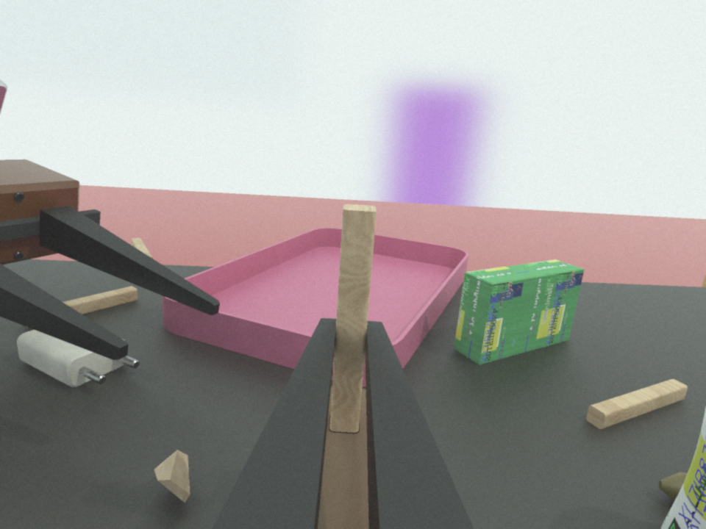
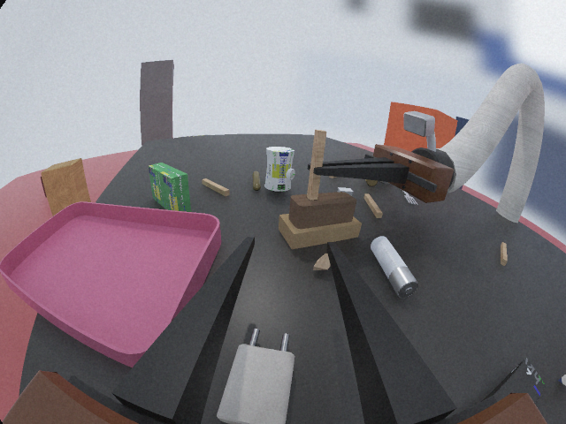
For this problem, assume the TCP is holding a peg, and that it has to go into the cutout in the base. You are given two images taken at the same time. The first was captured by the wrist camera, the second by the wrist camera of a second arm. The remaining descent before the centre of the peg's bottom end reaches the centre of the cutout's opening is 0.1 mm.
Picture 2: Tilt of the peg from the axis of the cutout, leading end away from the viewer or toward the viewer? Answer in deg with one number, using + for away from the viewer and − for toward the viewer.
0
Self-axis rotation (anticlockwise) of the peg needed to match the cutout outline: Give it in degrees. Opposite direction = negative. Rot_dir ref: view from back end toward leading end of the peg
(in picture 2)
0
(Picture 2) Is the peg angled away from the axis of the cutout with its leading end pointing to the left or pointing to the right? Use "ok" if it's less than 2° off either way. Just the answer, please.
ok
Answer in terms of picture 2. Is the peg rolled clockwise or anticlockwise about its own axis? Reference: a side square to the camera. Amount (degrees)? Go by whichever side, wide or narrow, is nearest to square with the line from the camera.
Can't tell exactly from this view: somewhere between 21° anticlockwise and 75° anticlockwise. A closer look or another angle would help.
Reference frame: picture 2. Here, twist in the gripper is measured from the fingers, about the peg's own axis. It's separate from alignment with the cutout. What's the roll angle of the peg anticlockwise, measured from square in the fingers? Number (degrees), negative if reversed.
0
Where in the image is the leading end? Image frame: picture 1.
[344, 423]
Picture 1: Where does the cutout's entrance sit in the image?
[344, 423]
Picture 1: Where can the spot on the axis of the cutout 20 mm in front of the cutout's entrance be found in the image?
[348, 368]
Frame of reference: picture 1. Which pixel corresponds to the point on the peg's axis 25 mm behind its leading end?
[349, 354]
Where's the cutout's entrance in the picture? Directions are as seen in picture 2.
[311, 198]
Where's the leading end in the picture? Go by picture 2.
[312, 198]
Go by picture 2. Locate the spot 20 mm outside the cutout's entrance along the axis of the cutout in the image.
[314, 180]
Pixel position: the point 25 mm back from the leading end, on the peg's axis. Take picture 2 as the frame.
[315, 175]
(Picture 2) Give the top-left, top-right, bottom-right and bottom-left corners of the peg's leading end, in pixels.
[306, 196], [313, 196], [317, 199], [310, 200]
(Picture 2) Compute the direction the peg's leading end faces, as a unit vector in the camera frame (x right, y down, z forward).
[-0.09, 0.88, 0.46]
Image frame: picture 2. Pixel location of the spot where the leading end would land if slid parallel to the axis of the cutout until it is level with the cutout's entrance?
[311, 198]
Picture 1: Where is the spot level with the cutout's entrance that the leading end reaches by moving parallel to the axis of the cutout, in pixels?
[344, 423]
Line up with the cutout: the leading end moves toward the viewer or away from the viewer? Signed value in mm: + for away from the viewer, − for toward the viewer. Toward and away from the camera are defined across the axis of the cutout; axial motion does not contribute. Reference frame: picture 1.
0.0
